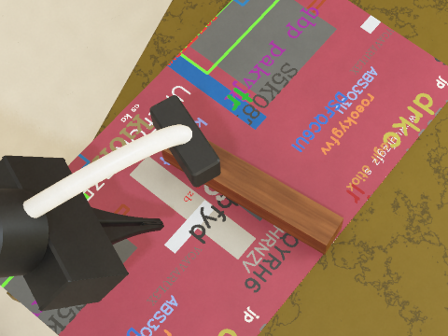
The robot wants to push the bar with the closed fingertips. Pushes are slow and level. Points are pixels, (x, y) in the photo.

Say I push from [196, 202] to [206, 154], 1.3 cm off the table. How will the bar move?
It slides, and turns clockwise by about 15° (seen from above).
